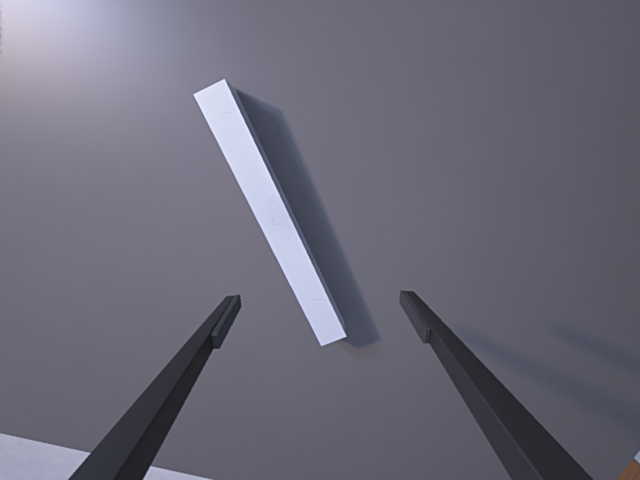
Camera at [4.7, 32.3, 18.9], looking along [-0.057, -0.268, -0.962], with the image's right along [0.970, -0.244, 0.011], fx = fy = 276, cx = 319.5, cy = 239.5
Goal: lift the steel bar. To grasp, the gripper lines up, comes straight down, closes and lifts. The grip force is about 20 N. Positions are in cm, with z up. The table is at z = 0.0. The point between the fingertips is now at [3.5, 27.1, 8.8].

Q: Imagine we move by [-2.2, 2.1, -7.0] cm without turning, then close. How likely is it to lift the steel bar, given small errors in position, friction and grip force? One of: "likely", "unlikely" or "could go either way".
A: could go either way

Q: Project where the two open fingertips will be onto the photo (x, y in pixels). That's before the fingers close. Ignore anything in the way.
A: [227, 226] and [328, 223]

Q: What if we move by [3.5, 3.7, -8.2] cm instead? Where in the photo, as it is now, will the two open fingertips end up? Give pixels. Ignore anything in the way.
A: [307, 177] and [406, 174]

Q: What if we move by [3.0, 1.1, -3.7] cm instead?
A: [308, 235] and [432, 232]
